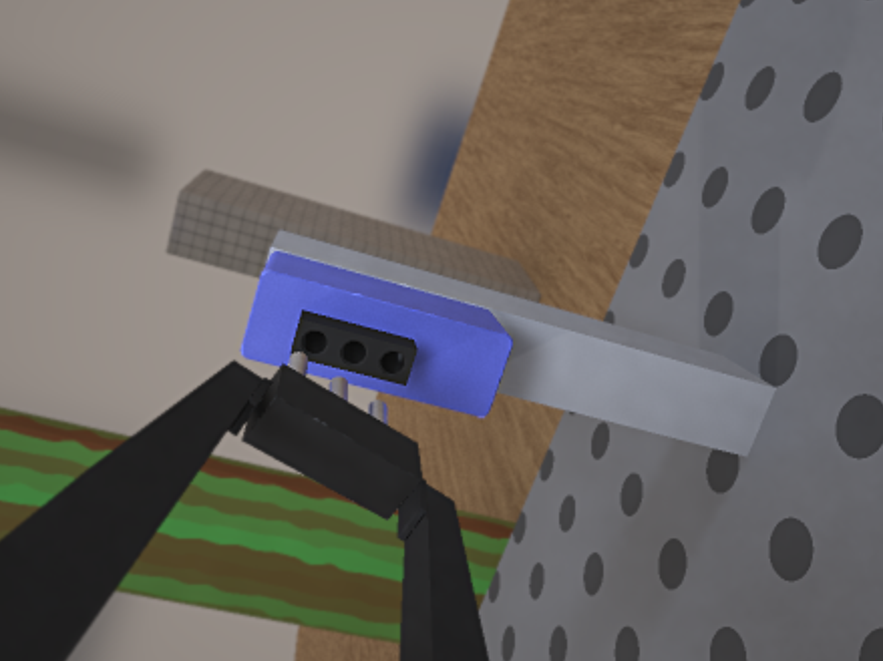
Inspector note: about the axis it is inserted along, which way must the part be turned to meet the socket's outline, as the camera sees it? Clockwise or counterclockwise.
counterclockwise
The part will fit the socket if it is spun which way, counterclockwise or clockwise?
counterclockwise
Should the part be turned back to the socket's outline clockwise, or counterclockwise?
counterclockwise
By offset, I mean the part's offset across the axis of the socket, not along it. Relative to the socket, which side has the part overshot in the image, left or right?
Left
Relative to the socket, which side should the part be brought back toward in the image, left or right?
Right
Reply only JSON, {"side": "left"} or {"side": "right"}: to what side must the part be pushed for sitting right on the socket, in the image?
{"side": "right"}
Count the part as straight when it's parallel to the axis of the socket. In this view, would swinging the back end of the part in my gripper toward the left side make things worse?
Yes
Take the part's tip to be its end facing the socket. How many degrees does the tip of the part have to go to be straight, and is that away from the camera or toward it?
8°, away from the camera
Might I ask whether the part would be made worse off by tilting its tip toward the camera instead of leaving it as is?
Yes
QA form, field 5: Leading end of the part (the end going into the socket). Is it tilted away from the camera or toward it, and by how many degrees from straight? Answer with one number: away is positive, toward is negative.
-8°
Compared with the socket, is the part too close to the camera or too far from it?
Too close
